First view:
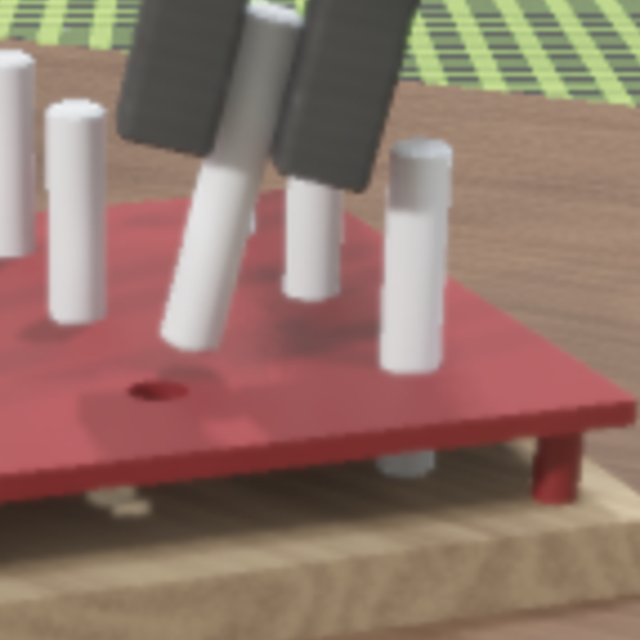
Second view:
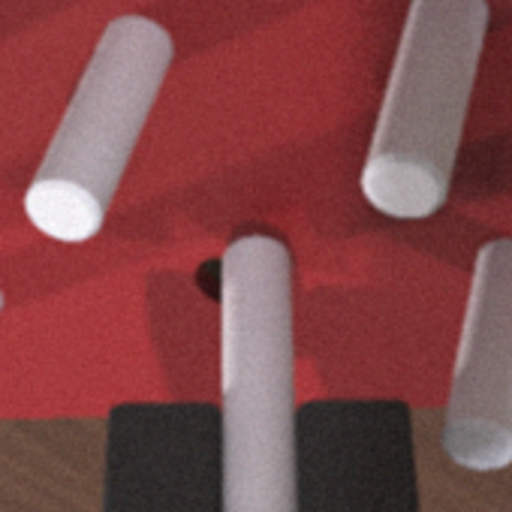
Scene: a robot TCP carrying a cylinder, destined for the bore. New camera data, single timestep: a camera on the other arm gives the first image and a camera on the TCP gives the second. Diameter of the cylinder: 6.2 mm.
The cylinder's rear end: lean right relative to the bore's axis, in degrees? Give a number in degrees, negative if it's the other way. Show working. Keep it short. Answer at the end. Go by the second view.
Tip at x=256, y=257
20 mm back along its center line: x=258, y=420
If it were straight, that would be at x=203, y=415
The difference has a component of 53.5 px right
At about 11.85 px/mm, that's 53.5 / 11.85 = 4.5 mm
Its rear end leans asin(4.5 / 20) = 13° that way, so its tip points left
Answer: +13
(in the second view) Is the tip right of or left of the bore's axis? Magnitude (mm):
1.9 mm right
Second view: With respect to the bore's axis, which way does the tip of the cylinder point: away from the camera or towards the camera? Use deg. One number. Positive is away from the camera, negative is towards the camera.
+3
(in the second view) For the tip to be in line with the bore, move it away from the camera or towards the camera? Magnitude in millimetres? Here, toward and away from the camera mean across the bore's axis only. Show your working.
The second view: tip at x=256, y=257, bore at x=226, y=281
The first view: tip at x=189, y=344, bore at x=157, y=390
Let g be the gap along the axis, d the offset away from the second view's camera, and s the offset to the right in the second view
s ≈ 1.9 mm
In the second view it looks -3.0 mm out along the axis: 0.71 g + 0.7 d - 0.01 s = -3.0
In the first view it looks 4.7 mm out along the axis: 0.95 g - 0.31 d - 0.06 s = 4.7
Solving: g = 2.8 mm, d = -7.1 mm
Answer: 7.1 mm away
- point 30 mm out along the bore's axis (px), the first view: x=158, y=85
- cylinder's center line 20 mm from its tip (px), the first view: x=237, y=151
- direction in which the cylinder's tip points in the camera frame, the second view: [0.00, -0.69, 0.72]
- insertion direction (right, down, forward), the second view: [0.24, -0.68, 0.70]
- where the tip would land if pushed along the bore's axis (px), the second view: x=262, y=237
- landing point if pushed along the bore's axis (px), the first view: x=189, y=370
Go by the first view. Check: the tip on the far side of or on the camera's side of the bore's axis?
far side
